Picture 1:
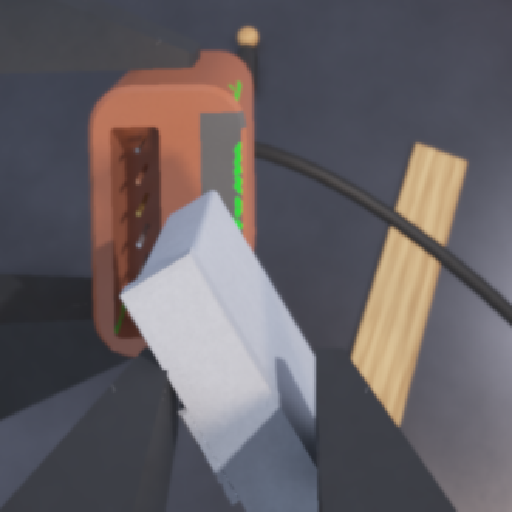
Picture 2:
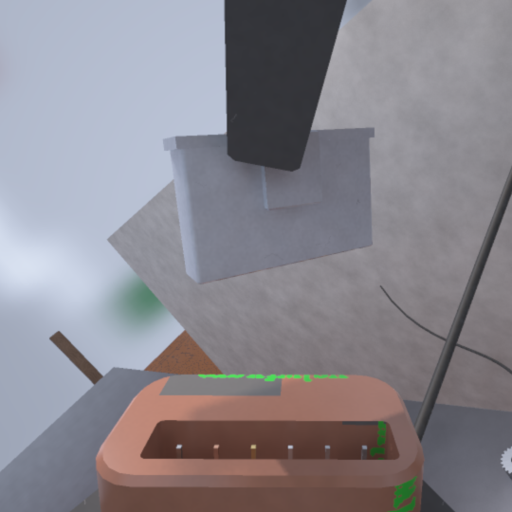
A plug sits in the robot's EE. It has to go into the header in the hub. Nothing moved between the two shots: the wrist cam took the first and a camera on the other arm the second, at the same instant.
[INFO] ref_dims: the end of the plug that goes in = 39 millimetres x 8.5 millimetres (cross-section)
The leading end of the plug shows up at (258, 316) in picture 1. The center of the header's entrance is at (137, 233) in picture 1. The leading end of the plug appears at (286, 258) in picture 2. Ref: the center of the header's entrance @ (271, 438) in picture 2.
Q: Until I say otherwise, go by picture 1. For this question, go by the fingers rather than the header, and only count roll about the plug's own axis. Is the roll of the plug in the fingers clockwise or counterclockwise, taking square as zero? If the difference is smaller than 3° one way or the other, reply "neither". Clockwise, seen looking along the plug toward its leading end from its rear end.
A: counterclockwise
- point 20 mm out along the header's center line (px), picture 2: (270, 322)
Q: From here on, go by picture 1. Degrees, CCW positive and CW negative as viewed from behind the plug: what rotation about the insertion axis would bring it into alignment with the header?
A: -30.5°
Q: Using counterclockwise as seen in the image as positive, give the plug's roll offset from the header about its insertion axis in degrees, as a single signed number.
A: 30.5
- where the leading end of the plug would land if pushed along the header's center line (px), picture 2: (286, 366)
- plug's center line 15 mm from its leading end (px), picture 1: (253, 378)
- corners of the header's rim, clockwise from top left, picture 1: (109, 127), (159, 126), (164, 337), (115, 338)
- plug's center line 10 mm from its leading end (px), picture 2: (282, 210)
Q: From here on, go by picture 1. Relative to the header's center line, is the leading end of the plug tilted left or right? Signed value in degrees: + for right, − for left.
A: 1.8
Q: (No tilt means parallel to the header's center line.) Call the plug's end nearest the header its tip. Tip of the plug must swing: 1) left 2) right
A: 1
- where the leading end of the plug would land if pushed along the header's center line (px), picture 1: (261, 239)
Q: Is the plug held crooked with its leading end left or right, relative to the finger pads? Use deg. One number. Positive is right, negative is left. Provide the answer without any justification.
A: -0.7
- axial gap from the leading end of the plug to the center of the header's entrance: 24 mm
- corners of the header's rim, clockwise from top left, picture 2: (158, 420), (388, 421), (401, 459), (137, 458)
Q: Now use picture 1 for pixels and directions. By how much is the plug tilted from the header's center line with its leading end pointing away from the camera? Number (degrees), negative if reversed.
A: 3.8
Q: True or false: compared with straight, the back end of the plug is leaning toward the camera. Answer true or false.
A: true
